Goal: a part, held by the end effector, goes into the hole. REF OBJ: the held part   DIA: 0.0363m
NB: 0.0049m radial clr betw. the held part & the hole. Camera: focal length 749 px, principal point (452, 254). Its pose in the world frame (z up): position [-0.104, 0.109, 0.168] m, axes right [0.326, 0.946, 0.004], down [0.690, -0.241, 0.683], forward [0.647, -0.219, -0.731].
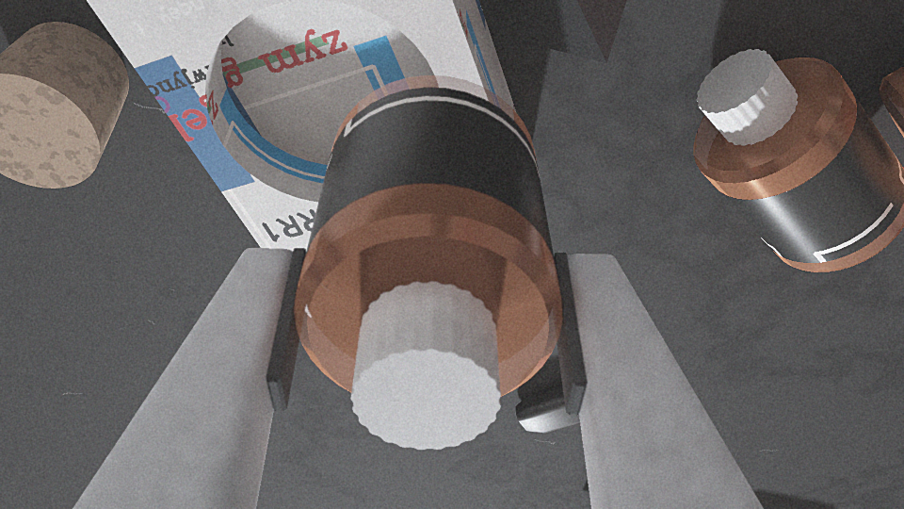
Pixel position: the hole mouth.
(325, 112)
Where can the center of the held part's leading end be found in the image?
(433, 165)
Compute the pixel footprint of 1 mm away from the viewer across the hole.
4.3
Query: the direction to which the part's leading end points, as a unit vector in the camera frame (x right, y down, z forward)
[0.00, -0.61, 0.79]
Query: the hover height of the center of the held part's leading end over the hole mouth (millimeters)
17.1 mm
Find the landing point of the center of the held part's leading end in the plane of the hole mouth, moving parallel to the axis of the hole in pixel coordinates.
(435, 113)
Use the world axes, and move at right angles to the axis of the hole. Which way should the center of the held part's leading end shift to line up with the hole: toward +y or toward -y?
-y
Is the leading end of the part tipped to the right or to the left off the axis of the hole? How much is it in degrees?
Right, 1 degree
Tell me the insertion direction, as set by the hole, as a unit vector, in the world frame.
[0.00, 0.00, -1.00]
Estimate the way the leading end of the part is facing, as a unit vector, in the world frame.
[0.09, -0.03, -1.00]
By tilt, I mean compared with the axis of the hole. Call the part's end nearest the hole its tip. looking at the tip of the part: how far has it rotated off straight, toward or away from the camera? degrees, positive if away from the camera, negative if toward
+5°
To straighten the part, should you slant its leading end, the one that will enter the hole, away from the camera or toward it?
toward
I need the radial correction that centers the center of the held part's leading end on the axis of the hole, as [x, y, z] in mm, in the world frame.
[-7.2, -20.2, 0.0]
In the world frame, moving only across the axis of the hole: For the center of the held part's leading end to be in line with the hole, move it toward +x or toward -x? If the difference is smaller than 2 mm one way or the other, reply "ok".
-x
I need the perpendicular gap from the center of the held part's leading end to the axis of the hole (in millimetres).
21.4 mm
